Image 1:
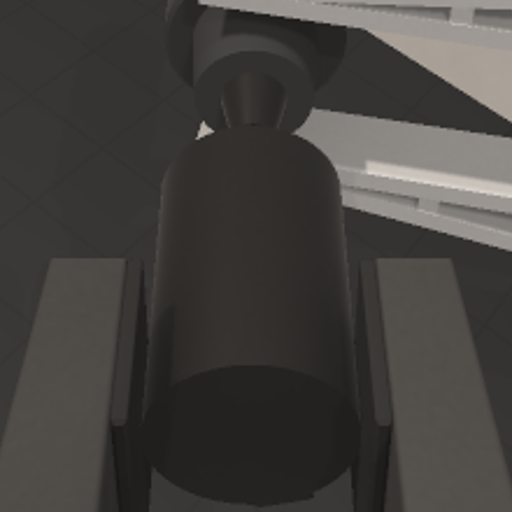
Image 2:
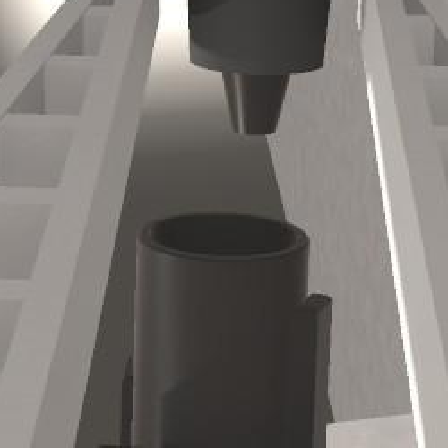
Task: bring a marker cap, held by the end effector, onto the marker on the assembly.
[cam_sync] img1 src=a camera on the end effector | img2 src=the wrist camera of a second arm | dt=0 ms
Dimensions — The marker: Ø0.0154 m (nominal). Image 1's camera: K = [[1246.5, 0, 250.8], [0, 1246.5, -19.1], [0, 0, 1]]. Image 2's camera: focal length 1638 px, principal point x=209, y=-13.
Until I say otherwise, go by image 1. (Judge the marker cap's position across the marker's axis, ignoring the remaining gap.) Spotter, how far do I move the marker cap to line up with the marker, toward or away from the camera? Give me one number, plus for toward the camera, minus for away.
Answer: -2.8 mm
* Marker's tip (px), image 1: x=252, y=139
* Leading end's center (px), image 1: x=251, y=192
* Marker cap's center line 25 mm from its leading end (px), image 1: x=251, y=395
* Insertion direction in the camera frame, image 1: [0.02, -0.55, 0.83]
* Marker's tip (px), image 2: x=253, y=130
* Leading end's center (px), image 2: x=223, y=234
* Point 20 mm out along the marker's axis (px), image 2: x=247, y=312
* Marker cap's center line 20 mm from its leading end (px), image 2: x=217, y=414
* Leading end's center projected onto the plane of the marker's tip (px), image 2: x=227, y=128
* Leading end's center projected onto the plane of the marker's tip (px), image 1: x=252, y=120
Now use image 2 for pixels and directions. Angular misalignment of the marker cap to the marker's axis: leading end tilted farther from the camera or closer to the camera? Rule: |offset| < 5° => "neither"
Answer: neither
